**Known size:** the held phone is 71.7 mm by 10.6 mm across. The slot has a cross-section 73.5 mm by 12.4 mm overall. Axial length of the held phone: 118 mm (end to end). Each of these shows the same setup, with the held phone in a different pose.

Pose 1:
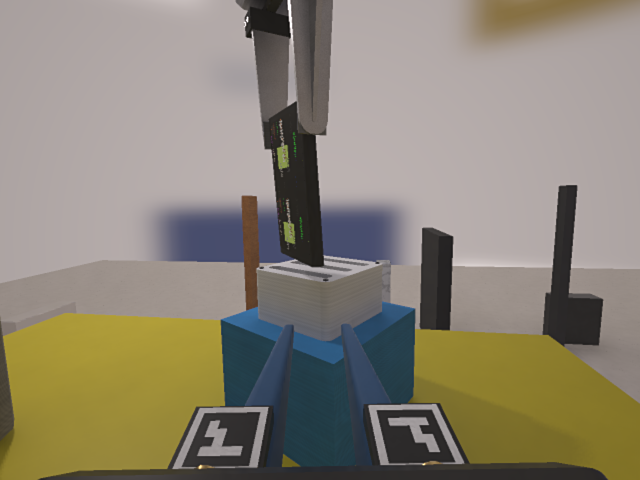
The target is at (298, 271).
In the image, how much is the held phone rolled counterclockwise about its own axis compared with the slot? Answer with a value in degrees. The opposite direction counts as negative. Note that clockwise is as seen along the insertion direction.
-23
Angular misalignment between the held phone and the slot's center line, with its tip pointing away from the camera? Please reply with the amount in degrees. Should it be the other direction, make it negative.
+3

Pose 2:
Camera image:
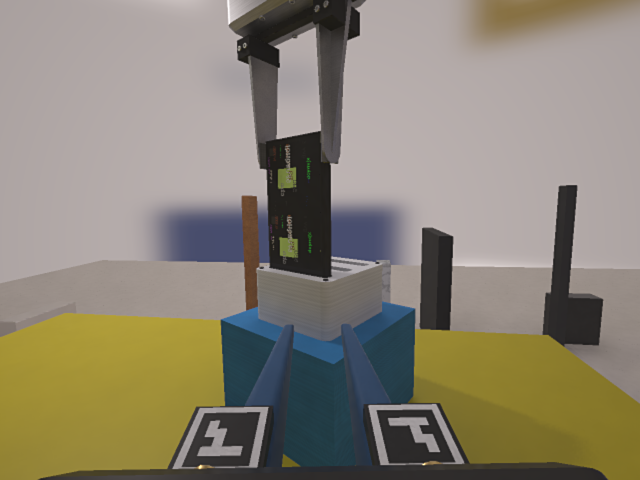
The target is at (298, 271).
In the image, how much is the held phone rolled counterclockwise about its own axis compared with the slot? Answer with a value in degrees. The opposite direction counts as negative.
0
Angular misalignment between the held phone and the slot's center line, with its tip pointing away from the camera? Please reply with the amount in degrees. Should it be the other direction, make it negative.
0

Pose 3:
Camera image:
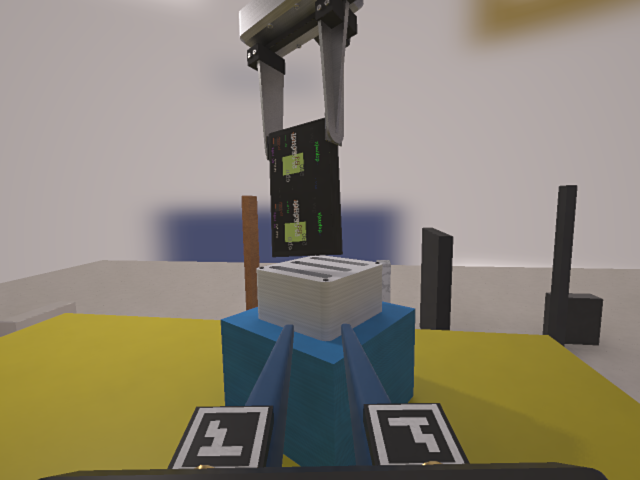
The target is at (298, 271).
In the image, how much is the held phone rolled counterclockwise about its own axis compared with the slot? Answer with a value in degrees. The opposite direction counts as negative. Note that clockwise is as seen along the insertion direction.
+10
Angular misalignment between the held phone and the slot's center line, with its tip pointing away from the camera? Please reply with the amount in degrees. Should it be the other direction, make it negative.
-10

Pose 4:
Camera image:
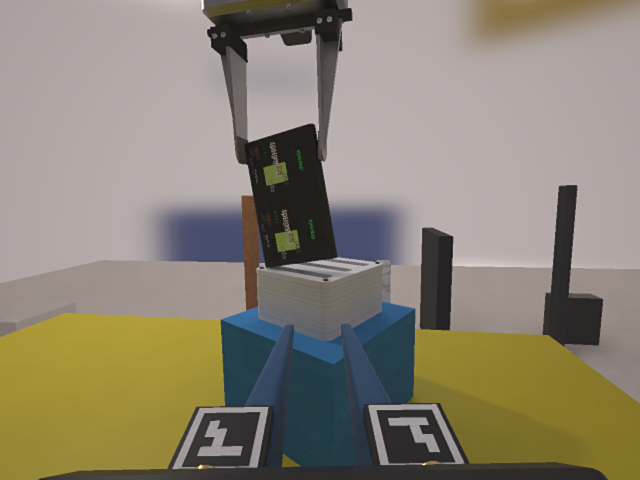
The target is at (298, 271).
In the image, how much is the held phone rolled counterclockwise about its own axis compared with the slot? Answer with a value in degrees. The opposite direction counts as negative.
+19
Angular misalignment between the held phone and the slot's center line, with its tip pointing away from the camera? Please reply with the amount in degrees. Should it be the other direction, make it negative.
-6

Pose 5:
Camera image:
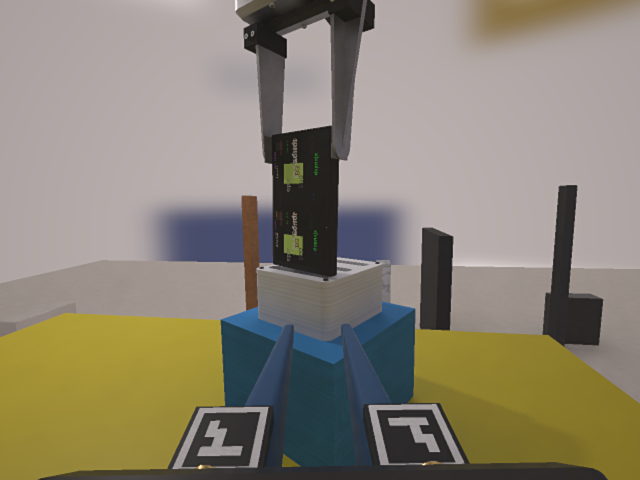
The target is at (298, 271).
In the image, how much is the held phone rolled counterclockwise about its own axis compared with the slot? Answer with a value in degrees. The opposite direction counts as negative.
0
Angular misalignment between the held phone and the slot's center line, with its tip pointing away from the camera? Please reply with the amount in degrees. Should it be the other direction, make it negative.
+1

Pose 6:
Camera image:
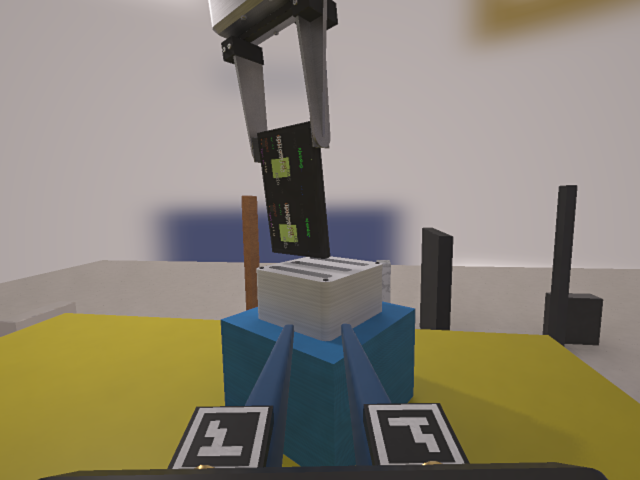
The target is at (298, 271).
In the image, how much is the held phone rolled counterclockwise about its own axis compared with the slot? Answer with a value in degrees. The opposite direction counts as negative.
+1
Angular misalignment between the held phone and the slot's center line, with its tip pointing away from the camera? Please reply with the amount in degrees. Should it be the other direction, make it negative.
+5

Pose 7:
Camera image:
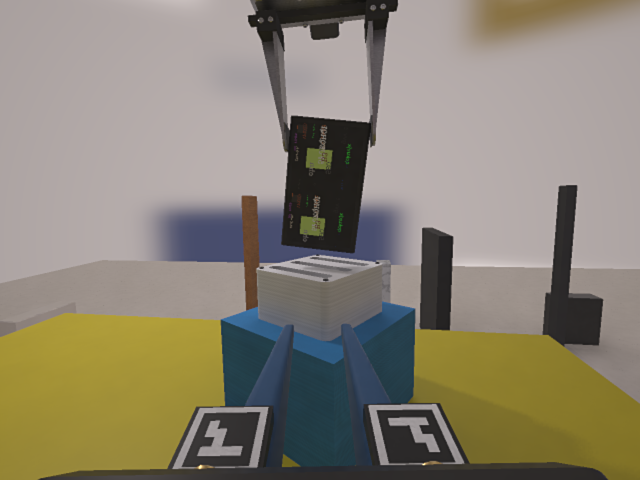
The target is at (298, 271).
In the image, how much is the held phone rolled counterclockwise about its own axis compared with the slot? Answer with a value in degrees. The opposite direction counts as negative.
+35
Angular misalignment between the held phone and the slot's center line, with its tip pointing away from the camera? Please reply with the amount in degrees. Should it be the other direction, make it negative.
+6

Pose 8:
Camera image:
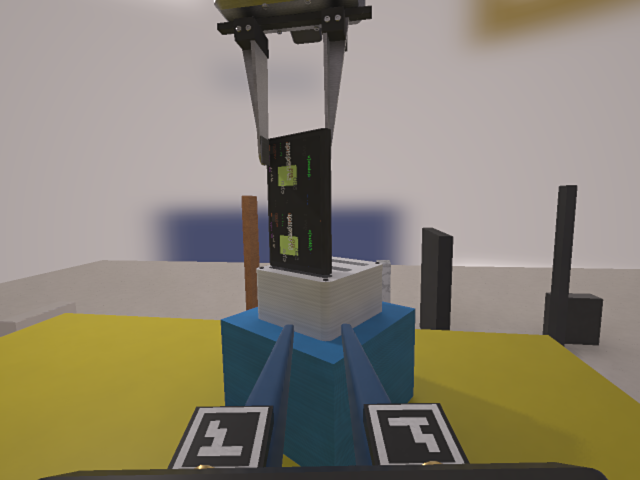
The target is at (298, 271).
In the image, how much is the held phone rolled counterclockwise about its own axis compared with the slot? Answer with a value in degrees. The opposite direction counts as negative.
0
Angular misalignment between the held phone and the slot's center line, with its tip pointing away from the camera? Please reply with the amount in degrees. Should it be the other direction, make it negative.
0
